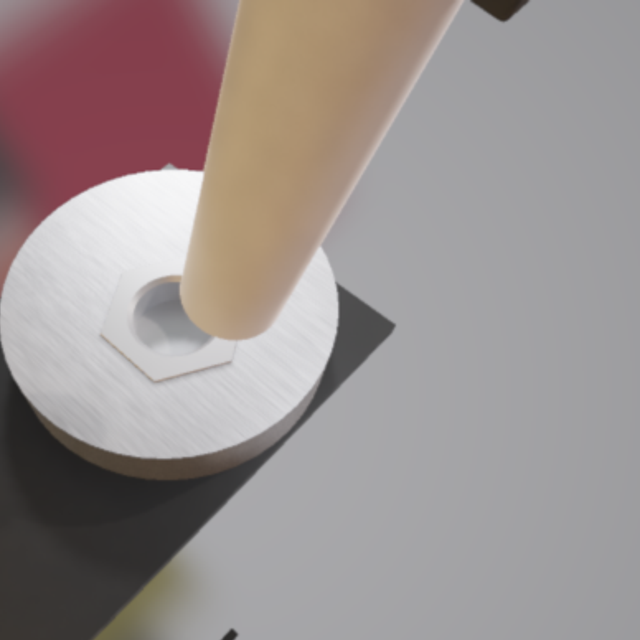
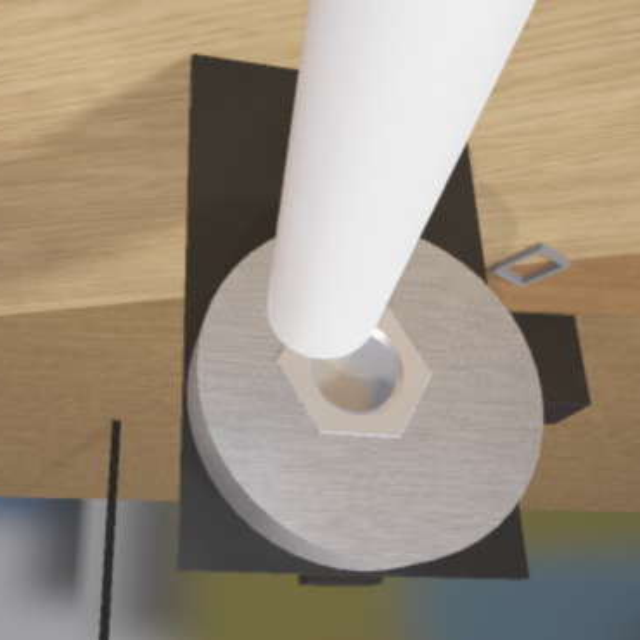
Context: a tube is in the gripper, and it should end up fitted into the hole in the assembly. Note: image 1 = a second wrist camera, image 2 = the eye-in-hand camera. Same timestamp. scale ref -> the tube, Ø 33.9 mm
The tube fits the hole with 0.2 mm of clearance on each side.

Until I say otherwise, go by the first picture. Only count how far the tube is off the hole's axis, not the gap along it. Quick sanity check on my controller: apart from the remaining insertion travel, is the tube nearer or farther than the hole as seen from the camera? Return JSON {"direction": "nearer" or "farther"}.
{"direction": "nearer"}
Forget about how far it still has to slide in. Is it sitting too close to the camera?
Yes
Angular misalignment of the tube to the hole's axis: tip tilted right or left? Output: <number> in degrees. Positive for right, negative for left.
-8
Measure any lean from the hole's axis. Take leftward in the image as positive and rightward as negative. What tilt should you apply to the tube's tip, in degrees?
-8°
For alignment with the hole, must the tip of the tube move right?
No
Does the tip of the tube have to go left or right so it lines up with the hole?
Left
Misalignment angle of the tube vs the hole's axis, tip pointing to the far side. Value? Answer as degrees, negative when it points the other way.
7
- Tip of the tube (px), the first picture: (232, 291)
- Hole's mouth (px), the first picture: (174, 314)
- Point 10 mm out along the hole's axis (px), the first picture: (173, 300)
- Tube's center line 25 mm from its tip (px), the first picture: (247, 252)
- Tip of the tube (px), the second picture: (321, 307)
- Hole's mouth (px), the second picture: (356, 366)
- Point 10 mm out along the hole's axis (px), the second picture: (366, 356)
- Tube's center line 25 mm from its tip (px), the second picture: (335, 264)
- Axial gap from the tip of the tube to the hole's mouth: 43.4 mm
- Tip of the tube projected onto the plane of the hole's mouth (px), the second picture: (283, 362)
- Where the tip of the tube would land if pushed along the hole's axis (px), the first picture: (227, 356)
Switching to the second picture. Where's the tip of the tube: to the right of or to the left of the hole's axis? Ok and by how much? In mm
28.0 mm left
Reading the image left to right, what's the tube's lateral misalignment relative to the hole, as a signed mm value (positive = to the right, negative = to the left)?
-28.0 mm
